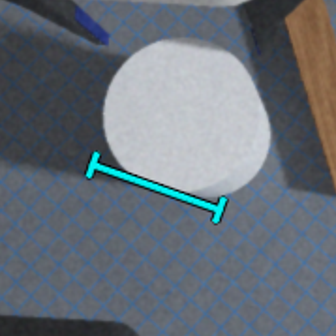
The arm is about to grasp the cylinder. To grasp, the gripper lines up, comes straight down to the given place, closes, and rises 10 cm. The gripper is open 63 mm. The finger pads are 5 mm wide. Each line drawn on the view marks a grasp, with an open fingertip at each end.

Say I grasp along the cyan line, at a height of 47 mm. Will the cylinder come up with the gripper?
No.
